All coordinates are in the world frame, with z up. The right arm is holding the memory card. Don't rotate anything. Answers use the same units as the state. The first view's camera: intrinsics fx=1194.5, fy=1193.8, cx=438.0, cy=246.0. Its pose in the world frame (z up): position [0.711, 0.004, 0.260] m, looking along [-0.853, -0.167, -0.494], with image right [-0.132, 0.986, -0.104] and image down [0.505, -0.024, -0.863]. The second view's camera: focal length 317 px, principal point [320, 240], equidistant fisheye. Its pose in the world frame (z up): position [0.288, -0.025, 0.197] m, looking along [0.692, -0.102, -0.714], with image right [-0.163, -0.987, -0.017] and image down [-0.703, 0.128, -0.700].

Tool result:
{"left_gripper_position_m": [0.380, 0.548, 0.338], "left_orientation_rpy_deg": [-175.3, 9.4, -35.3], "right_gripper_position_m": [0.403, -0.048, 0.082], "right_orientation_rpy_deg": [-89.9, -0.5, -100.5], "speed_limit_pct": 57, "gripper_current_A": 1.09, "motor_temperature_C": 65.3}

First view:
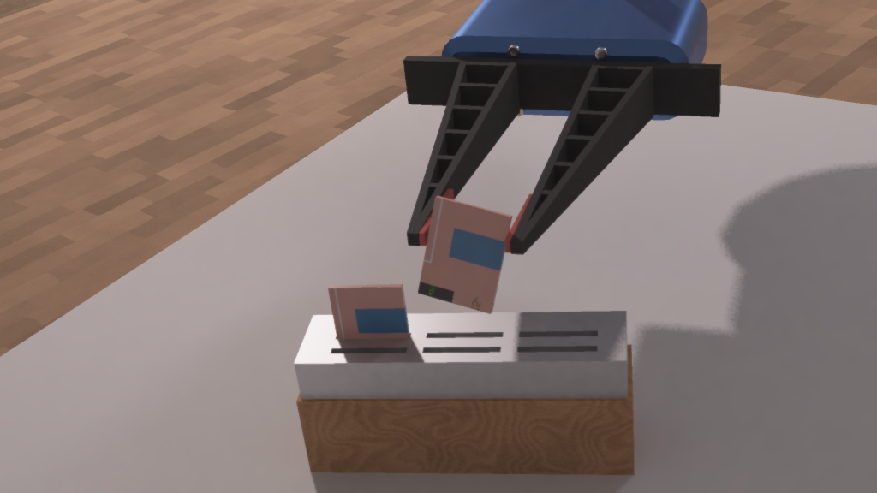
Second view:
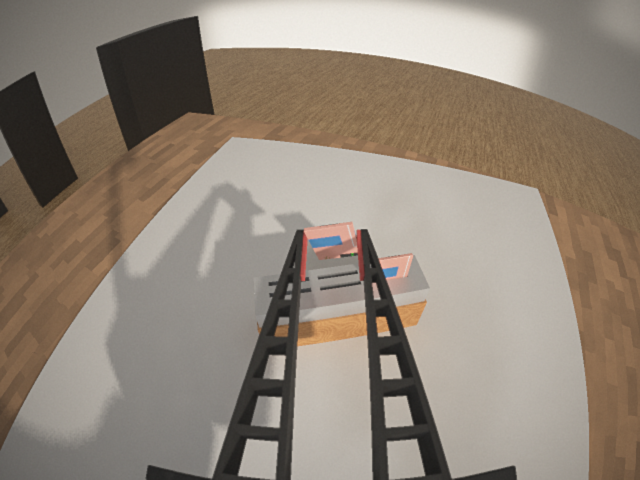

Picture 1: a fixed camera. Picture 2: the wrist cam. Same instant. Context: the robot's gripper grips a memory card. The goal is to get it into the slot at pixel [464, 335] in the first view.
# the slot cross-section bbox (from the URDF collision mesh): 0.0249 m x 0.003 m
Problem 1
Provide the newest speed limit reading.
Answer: 57%
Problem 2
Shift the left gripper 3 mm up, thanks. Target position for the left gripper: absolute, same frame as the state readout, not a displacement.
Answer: [0.380, 0.548, 0.341]
